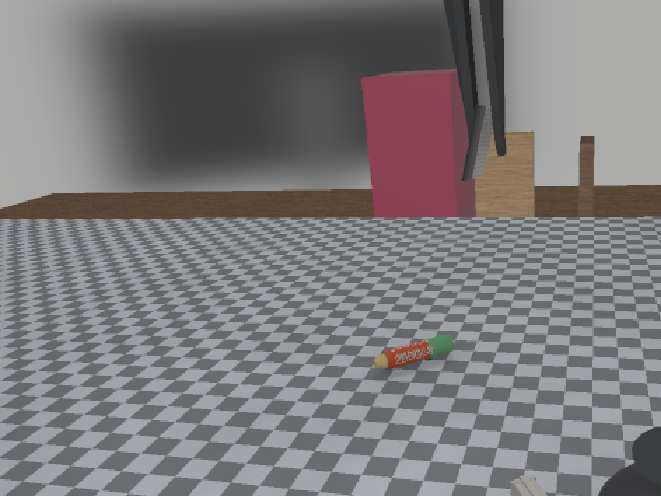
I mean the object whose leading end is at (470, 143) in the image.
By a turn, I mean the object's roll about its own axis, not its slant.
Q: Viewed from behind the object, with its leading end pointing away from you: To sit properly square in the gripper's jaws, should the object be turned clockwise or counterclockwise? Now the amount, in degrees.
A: 20 deg clockwise
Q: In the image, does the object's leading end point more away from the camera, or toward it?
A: Toward
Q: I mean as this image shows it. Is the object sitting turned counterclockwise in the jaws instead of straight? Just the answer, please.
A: No
